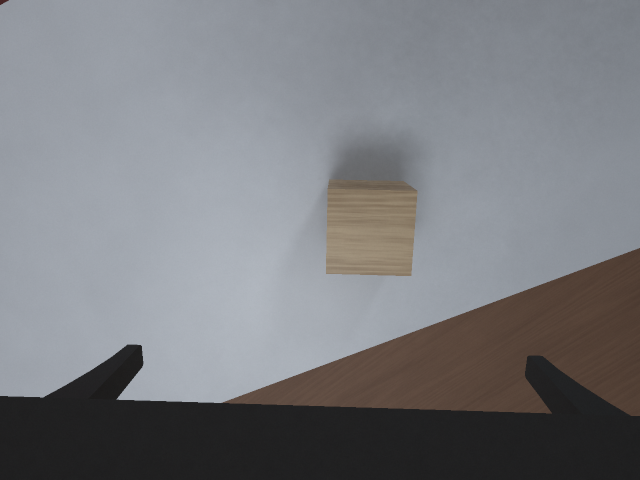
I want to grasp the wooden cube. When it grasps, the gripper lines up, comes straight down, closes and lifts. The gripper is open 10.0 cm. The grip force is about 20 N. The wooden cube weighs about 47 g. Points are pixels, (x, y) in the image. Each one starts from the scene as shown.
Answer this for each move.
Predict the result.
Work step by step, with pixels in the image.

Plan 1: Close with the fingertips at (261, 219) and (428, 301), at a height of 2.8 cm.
Way in: clear.
The fingers overlap it by 1.5 cm from their tips.
They meet a corner or a slope.
That's too steep for friction to hold.
Answer: It slips out as the fingers close.

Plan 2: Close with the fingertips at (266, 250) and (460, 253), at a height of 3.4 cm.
Way in: clear.
The fingers overlap it by 0.9 cm from their tips.
Width at the pads: 4.2 cm
Once gripped, the pads press on it head-on.
Weight: about 47 g
Center of mass: (367, 224), 1.2 cm horizontally from the middle of where it's gripped
The pads can hold that.
Answer: It's held firmly, and lifts cleanly.
